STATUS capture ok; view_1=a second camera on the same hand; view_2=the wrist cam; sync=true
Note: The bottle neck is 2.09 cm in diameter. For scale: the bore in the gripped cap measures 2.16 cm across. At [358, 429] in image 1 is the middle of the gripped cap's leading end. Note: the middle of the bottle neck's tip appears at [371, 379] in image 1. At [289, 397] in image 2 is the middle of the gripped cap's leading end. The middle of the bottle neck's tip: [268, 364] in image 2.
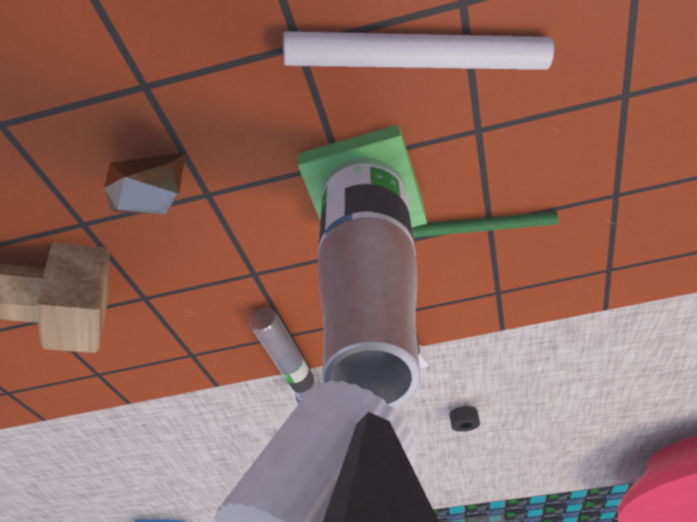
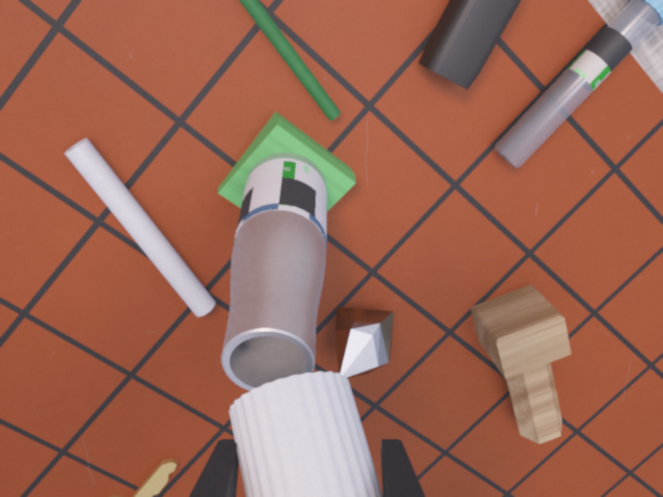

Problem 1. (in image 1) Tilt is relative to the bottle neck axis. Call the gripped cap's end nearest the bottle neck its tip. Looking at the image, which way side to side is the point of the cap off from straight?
Right
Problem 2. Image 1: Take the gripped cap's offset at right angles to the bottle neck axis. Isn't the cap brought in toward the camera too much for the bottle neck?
No
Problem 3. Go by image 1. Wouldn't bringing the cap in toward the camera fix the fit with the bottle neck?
Yes
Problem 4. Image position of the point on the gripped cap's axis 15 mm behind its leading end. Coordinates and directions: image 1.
[322, 485]
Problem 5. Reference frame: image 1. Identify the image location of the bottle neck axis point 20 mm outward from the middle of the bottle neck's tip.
[374, 456]
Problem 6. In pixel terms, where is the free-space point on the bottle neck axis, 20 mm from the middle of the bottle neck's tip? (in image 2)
[260, 437]
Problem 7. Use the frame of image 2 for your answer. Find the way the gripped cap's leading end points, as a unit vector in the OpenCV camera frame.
[-0.26, -0.84, 0.48]
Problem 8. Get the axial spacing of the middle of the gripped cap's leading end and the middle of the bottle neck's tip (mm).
9.6
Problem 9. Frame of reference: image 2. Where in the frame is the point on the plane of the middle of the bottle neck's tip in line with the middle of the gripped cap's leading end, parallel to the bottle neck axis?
[291, 363]
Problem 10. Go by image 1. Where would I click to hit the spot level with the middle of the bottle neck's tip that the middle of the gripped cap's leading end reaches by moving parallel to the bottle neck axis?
[358, 394]
